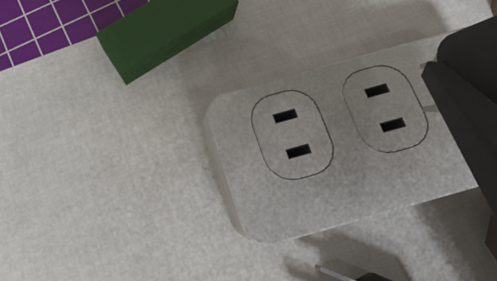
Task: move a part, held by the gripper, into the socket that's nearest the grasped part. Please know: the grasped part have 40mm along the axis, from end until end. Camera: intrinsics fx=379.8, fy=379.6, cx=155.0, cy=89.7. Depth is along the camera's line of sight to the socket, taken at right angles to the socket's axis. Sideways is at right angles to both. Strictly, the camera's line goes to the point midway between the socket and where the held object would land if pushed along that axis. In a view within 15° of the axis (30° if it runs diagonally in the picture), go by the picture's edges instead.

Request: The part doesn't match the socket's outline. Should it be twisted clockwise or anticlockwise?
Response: anticlockwise

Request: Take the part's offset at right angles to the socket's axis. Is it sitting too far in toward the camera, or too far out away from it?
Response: Too far out away from it

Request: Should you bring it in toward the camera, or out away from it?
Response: In toward the camera

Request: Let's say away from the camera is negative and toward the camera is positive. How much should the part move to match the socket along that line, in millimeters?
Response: +3.5 mm

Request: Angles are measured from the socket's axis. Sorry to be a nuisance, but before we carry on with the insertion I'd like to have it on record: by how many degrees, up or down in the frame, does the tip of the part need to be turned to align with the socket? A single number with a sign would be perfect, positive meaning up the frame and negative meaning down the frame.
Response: -7.1°

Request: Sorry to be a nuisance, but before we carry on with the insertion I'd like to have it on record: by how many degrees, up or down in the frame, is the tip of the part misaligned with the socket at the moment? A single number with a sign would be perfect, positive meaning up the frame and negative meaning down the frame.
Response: +7.1°

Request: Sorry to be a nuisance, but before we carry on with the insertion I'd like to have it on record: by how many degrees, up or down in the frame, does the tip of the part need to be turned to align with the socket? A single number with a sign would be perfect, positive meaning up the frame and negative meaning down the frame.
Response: -7.1°
